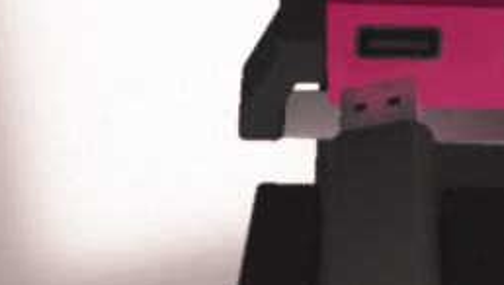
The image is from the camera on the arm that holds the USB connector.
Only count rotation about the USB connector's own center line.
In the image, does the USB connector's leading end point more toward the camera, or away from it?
Away
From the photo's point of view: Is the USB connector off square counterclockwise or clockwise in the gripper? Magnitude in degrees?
15° counterclockwise
